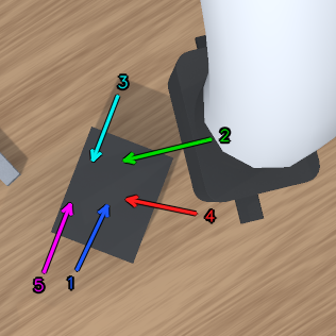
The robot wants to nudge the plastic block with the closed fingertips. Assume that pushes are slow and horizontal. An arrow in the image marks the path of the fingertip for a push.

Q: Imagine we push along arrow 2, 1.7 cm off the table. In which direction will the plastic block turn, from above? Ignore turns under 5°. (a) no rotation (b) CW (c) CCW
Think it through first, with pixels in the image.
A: The push goes from [210, 139] to [124, 160].
In the image, it goes mostly left.
The center of mass is at [112, 195].
The push's line passes above the center of mass.
Pushing left, above the center of mass, turns it counterclockwise.
Answer: c
